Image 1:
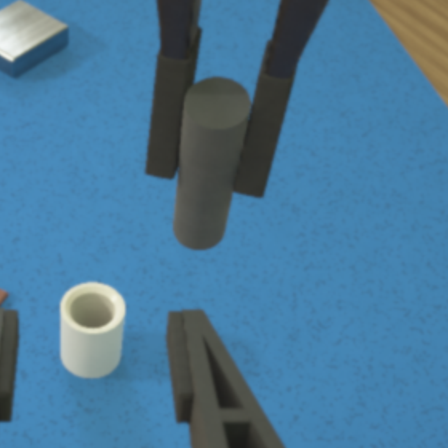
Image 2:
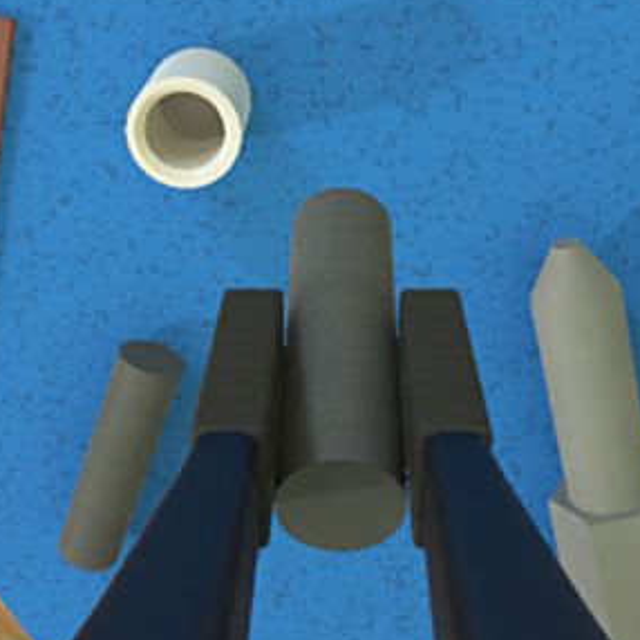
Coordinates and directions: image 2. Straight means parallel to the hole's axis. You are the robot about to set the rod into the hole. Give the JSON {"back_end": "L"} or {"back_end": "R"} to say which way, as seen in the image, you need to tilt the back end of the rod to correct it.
{"back_end": "L"}
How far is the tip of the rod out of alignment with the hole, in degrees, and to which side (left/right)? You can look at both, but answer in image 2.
3 degrees, left
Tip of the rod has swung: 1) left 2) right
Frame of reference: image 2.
1
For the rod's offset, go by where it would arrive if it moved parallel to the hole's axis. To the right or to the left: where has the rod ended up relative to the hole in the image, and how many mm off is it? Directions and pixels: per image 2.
To the right, 25 mm
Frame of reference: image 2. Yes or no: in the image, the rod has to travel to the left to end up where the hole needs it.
Yes
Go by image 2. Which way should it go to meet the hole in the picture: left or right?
Left
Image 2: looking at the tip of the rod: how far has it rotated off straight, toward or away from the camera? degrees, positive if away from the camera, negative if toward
-13°
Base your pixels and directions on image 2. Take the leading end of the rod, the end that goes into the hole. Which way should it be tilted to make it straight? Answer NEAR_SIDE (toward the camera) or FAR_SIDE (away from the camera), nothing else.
FAR_SIDE
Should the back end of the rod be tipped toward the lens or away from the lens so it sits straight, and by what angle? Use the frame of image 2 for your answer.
Toward the lens, 13°
